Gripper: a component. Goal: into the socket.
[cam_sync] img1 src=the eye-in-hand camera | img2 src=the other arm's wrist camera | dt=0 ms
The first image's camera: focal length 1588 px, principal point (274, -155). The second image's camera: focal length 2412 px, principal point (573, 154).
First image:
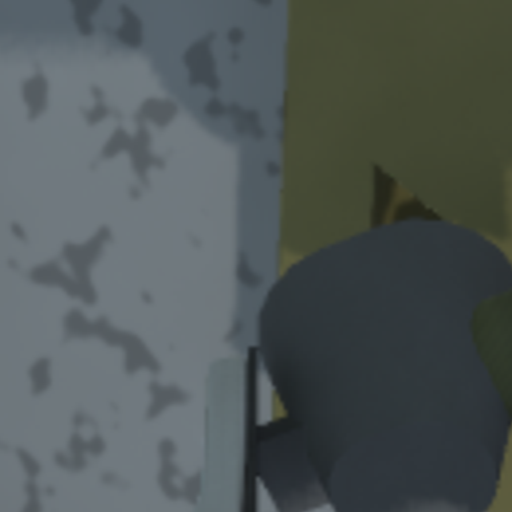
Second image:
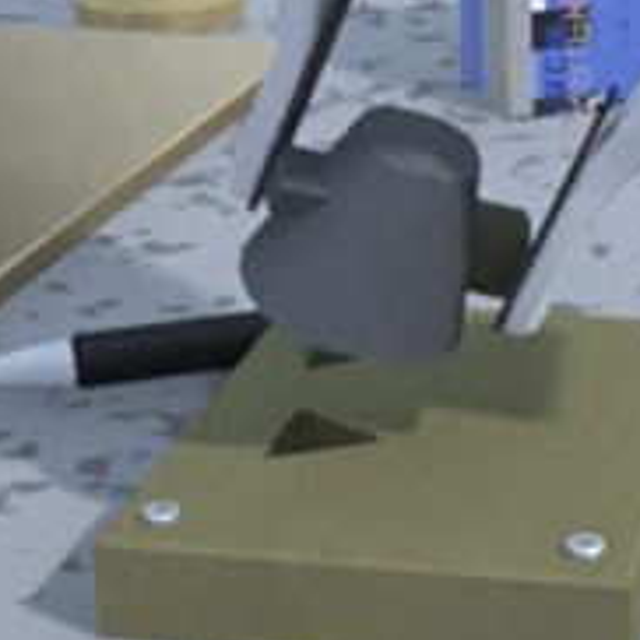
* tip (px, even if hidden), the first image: (388, 284)
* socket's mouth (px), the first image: (408, 237)
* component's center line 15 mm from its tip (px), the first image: (400, 381)
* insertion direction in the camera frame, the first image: [0.43, -0.12, 0.90]
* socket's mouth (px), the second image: (314, 434)
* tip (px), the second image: (329, 342)
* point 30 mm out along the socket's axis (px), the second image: (303, 181)
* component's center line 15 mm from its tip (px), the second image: (376, 239)
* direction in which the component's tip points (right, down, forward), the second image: [-0.39, 0.78, 0.50]
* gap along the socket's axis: 11.4 mm
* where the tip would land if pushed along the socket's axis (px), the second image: (333, 436)
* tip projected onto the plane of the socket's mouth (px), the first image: (428, 244)
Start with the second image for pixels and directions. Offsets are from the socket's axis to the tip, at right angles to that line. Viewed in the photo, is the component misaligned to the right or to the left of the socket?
Right
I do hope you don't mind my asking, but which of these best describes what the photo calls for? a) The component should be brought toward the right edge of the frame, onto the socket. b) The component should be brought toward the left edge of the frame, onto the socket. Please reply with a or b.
b
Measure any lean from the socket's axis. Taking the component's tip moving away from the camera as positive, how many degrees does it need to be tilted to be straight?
-18°
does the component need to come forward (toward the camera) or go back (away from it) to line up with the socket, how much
back, 0.9 mm
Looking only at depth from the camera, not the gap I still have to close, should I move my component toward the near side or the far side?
Toward the far side.
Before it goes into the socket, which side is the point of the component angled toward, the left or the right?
It's angled toward the left.
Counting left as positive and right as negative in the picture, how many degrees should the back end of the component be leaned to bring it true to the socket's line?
21°
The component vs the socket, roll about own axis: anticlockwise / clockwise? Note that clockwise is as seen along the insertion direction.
anticlockwise
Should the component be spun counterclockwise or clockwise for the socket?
Clockwise
